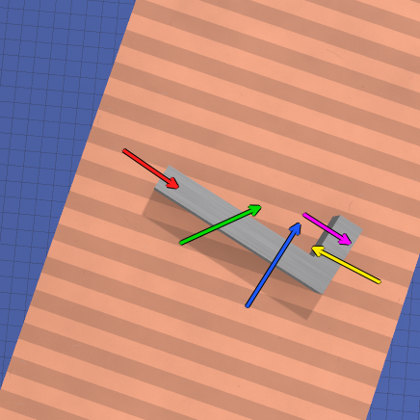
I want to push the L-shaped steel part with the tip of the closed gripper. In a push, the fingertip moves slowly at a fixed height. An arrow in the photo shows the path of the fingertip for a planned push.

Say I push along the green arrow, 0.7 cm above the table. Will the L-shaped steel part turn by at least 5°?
Yes
